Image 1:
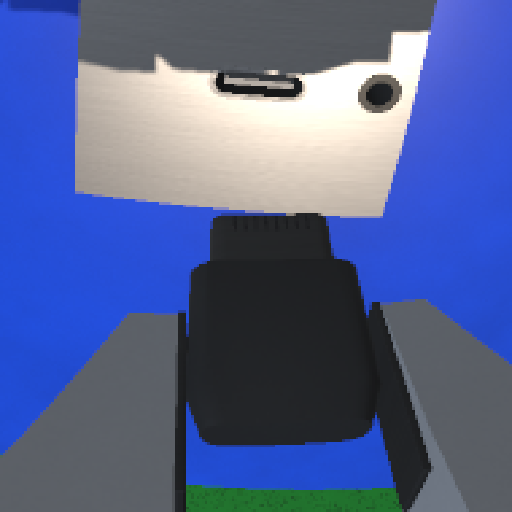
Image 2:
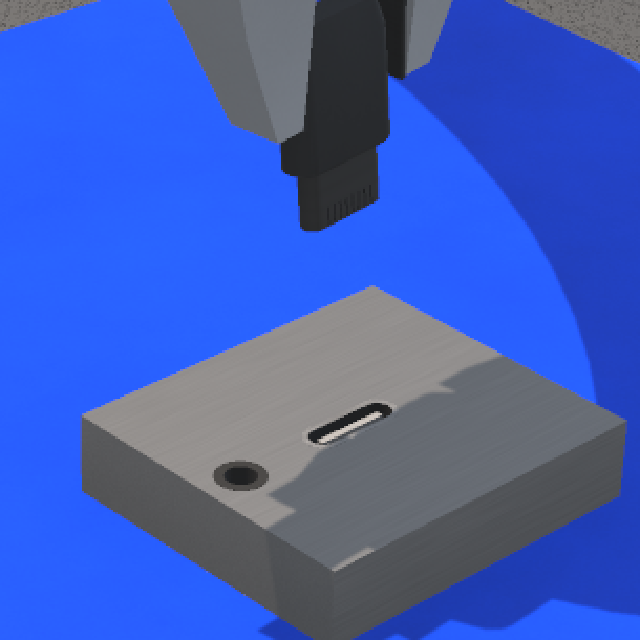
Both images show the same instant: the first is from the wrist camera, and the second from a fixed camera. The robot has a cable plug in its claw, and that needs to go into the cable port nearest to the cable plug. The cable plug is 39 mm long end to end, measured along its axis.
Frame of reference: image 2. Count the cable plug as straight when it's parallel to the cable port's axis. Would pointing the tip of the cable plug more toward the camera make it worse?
Yes

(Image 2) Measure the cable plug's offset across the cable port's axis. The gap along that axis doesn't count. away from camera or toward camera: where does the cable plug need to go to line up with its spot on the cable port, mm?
toward camera, 3.1 mm

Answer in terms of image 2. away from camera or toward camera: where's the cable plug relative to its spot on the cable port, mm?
away from camera, 3.1 mm

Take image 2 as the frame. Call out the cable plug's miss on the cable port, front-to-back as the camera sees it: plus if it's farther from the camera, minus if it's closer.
+3.1 mm

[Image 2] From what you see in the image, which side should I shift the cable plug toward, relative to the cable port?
The right

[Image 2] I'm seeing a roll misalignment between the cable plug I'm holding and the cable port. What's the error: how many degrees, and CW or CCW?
5.3° CCW

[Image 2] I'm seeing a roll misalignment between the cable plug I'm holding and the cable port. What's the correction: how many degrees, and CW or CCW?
5.3° CW

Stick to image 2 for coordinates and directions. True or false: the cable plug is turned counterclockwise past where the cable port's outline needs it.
True

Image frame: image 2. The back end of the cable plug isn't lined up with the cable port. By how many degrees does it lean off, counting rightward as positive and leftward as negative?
-4.8°

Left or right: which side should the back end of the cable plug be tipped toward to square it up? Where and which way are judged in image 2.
Right
